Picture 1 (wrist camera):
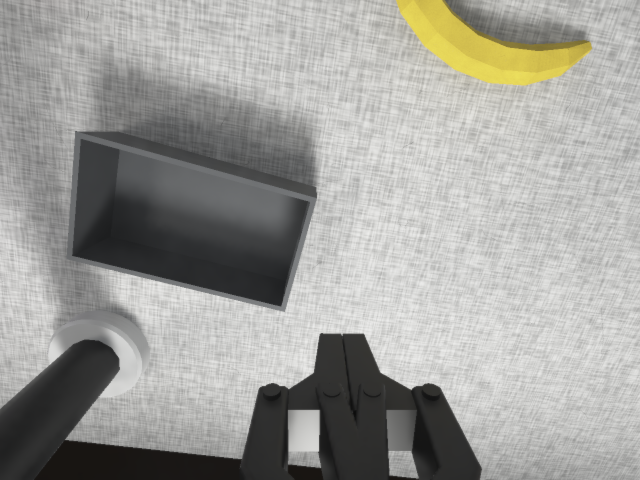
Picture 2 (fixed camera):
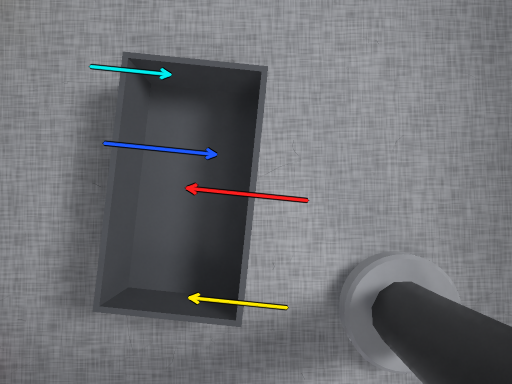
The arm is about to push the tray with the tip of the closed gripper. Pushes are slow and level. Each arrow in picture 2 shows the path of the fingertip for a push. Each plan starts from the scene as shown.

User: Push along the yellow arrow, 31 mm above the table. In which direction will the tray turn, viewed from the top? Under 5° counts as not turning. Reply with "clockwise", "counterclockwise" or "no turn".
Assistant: clockwise

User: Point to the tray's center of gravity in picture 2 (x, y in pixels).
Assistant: [191, 189]

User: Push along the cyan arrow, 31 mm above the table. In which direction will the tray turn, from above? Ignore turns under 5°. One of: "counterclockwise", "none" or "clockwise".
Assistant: clockwise
